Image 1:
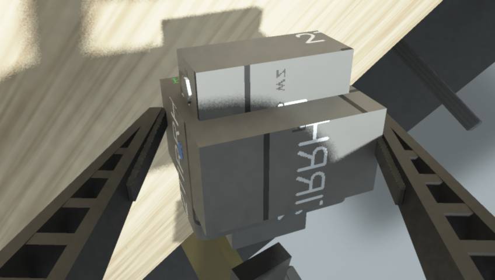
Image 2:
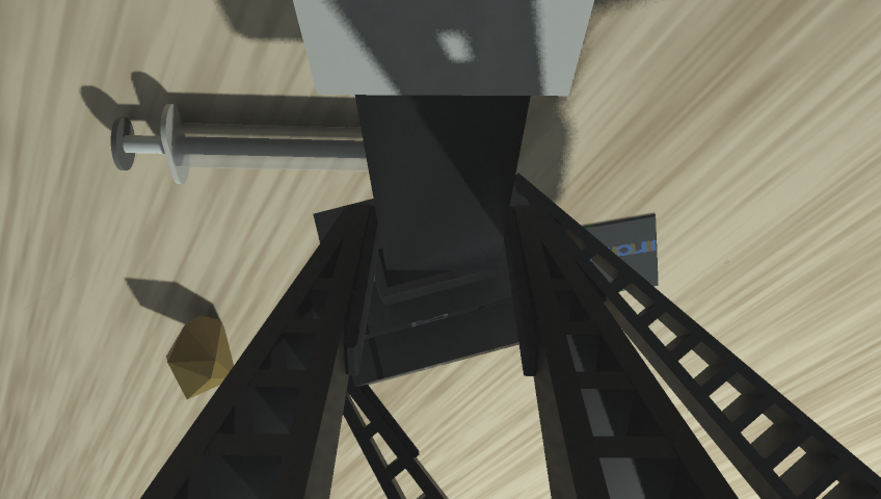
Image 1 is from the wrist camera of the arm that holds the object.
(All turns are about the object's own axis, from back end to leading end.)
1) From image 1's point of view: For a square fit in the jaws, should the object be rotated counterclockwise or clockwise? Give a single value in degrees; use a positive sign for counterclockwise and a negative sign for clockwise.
-24

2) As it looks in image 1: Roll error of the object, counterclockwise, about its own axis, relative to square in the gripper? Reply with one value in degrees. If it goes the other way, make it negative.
+24

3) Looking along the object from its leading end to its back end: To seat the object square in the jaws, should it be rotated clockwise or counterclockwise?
counterclockwise

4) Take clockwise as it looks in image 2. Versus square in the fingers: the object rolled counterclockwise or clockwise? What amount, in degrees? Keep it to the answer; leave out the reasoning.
clockwise, 24°
